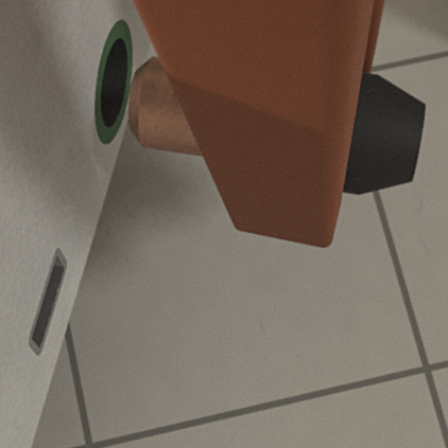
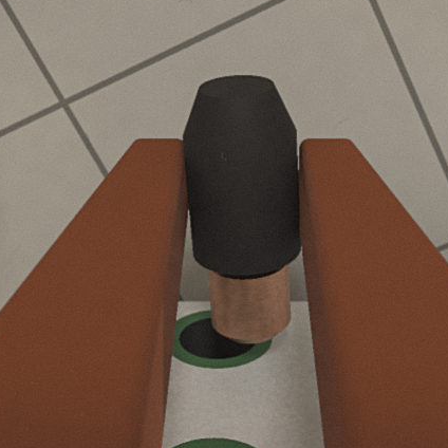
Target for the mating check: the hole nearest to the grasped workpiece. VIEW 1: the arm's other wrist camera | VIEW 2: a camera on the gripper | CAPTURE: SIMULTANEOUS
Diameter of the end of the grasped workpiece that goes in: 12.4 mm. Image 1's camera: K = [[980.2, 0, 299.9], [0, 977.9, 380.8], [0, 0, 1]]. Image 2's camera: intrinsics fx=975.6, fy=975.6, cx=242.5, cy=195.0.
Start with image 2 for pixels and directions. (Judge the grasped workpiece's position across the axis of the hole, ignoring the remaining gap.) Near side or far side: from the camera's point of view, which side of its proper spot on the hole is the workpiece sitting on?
Near side
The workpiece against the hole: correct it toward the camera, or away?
away
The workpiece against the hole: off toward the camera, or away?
toward the camera
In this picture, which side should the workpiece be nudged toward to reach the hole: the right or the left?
It should be nudged toward the left.
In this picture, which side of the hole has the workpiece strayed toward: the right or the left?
It has strayed toward the right.
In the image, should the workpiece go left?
Yes
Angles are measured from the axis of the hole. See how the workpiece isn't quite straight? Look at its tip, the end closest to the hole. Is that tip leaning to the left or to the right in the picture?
Right
